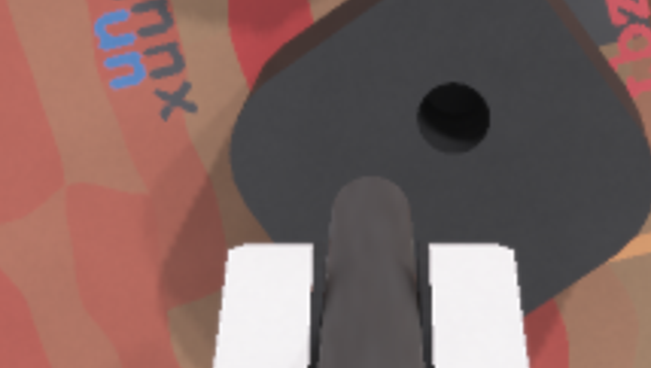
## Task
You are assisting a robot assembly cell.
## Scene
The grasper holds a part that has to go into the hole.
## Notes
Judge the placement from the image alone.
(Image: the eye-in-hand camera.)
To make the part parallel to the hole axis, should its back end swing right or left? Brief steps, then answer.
Tip at x=371, y=214
30 mm back along its center line: x=371, y=300
If it were straight, that would be at x=351, y=324
The difference has a component of 19.9 px right
At about 12.77 px/mm, that's 19.9 / 12.77 = 1.6 mm
Its back end leans asin(1.6 / 30) = 3° that way, so its tip points left
Answer: left
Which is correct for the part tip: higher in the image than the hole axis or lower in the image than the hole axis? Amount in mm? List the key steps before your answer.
Tip at x=371, y=214, hole at x=453, y=118
Gap along the axis ≈ 23.6 mm
Pushed straight in, it lands at x=382, y=149
Its miss has a component of 32.5 px down in the image
Scale that way ≈ 9.37 px/mm
Offset = 32.5 / 9.37 = 3.5 mm
Answer: 3.5 mm lower
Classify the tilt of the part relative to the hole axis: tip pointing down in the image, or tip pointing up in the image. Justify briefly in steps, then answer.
Tip at x=371, y=214
30 mm back along its center line: x=371, y=300
If it were straight, that would be at x=351, y=324
The difference has a component of 24.1 px up in the image
At about 12.29 px/mm, that's 24.1 / 12.29 = 2.0 mm
Its back end leans asin(2.0 / 30) = 4° that way, so its tip points down in the image
Answer: down
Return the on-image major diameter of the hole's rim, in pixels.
73
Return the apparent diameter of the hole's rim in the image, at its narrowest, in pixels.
71
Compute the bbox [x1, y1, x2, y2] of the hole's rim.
[417, 82, 490, 153]
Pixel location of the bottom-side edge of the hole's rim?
x=453, y=153
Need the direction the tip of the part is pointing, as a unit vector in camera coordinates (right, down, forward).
[0.00, -0.08, 1.00]
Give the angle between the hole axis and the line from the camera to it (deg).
14
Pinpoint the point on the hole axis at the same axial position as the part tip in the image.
x=450, y=179
